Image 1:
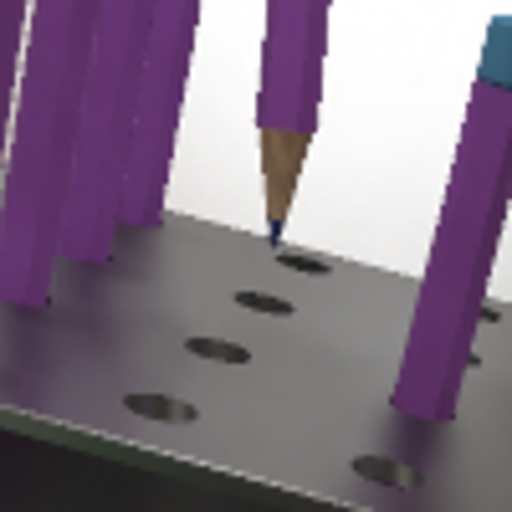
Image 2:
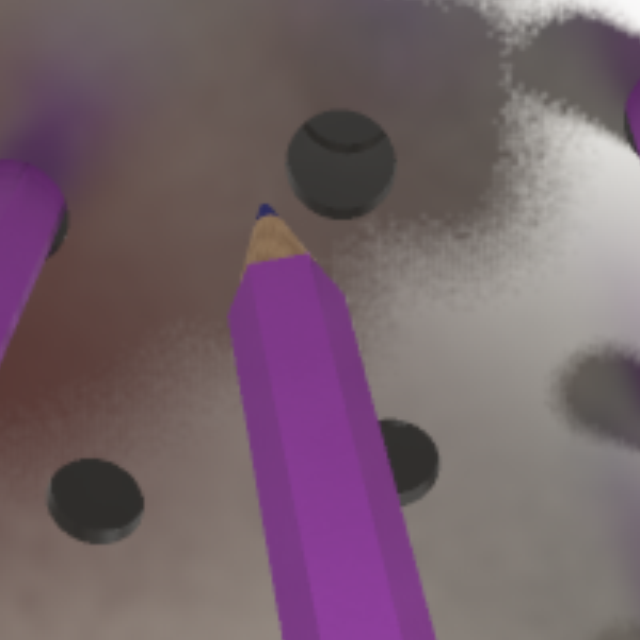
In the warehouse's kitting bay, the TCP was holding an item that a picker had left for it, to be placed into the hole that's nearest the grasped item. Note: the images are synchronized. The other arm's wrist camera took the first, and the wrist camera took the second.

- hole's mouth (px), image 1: (217,350)
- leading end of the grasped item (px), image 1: (273,248)
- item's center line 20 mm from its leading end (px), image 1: (287,118)
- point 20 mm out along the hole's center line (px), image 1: (242,232)
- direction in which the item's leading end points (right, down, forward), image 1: [-0.11, 0.96, 0.26]
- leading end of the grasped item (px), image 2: (264,208)
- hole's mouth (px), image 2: (340,165)
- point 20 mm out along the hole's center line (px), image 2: (334,236)
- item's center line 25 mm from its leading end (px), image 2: (294,345)
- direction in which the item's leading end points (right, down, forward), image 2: [-0.15, -0.68, 0.71]
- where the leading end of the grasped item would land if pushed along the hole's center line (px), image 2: (277,140)
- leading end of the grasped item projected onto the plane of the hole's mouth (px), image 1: (247,365)
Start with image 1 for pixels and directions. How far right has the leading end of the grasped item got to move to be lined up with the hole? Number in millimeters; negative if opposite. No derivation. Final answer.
-5
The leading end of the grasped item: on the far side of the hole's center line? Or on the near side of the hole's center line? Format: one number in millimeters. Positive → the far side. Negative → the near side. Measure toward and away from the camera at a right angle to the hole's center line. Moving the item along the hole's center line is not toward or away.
-5
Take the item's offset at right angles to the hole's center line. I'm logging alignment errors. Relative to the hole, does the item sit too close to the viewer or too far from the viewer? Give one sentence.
It sits too close to the viewer.
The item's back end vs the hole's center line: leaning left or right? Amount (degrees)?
left, 7°
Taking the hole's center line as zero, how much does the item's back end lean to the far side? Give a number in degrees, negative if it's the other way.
+9
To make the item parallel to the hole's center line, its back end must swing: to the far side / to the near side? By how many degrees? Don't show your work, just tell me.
near side, 9°
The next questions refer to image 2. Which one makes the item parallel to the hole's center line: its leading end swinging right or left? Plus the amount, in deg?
right, 10°
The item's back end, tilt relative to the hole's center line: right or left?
right
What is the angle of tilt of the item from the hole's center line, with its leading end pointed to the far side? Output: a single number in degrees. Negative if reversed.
-5
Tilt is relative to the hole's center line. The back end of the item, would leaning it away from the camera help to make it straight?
No
